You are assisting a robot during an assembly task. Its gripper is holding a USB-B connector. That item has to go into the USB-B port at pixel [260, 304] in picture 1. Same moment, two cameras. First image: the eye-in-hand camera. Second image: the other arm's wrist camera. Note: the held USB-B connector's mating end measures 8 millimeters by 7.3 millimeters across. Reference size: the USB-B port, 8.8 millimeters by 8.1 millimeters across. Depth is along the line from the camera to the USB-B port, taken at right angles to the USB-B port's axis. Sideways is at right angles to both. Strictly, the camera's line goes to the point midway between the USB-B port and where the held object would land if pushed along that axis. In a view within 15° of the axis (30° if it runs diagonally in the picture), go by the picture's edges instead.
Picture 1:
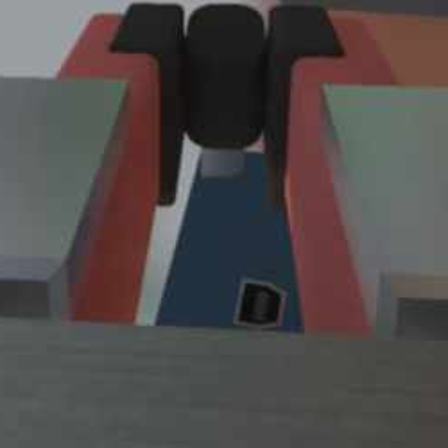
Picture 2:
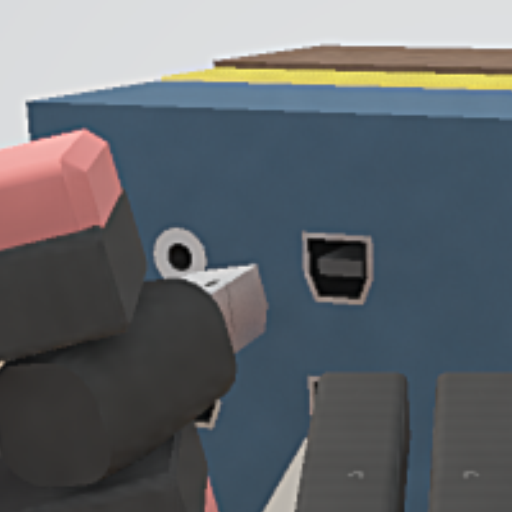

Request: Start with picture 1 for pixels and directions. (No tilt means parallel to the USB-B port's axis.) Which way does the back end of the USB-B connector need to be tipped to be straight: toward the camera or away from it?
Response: The back end needs to be tipped away from the camera.

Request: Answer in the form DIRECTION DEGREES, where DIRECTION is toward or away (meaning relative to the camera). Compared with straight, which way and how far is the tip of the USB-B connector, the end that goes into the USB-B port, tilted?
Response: away 2

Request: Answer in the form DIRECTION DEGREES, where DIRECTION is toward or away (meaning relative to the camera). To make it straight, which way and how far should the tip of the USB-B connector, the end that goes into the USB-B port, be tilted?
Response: toward 2

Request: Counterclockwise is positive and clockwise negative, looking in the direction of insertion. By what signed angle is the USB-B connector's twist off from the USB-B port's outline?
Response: +10°

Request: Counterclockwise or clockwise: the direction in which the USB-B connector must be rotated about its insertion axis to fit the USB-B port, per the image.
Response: clockwise

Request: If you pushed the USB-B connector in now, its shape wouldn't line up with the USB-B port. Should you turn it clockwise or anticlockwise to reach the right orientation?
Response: Turn it clockwise.

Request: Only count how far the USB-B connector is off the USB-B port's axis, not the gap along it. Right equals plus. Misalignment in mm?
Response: -3.3 mm

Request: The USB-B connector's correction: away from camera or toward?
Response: Toward the camera.

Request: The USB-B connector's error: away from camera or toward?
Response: Away from the camera.

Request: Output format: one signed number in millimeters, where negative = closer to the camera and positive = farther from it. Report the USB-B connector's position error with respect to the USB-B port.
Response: 8.7

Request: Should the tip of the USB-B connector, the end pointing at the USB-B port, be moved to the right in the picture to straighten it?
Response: Yes

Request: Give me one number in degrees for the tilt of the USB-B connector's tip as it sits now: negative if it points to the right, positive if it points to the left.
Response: +6°
